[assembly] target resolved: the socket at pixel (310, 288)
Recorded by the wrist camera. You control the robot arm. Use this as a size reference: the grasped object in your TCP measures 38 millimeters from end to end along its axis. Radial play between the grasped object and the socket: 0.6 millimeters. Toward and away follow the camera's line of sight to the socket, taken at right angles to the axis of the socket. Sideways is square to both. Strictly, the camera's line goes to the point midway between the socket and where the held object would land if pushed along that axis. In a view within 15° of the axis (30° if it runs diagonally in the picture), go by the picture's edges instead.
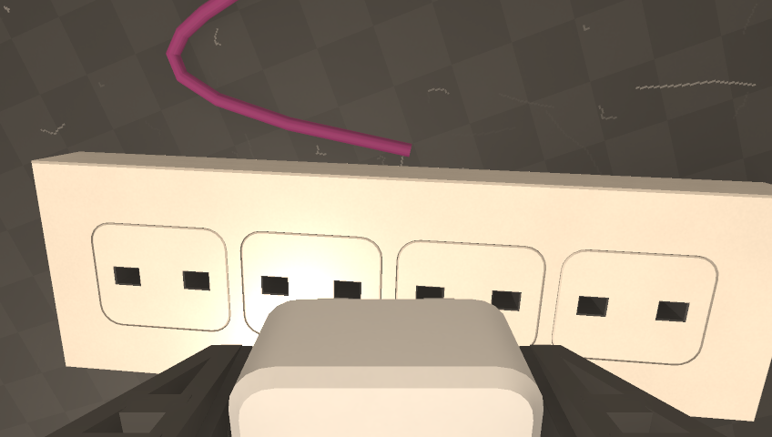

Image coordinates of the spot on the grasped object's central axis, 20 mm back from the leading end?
[385, 362]

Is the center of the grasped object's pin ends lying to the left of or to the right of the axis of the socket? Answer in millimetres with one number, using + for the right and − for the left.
+18.7

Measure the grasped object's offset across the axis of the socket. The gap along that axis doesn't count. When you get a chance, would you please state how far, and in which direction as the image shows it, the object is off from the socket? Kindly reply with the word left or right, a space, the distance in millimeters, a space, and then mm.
right 18.7 mm

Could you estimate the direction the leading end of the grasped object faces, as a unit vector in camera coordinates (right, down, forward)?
[0.00, -0.31, 0.95]

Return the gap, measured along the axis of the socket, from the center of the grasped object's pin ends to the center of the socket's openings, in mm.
38.4

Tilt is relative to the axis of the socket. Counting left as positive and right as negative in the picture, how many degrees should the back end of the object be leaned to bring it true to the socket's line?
5°

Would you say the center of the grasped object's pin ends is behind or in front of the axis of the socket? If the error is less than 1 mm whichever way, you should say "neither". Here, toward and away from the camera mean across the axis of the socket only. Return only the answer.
in front

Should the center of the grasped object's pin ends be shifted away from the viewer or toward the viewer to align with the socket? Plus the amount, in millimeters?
22.5 mm away

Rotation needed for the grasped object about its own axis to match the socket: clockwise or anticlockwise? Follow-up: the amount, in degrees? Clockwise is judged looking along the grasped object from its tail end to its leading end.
2 deg clockwise

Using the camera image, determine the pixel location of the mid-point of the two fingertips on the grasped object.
[385, 376]

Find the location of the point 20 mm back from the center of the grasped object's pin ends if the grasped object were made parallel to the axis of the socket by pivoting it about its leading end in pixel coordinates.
[375, 358]
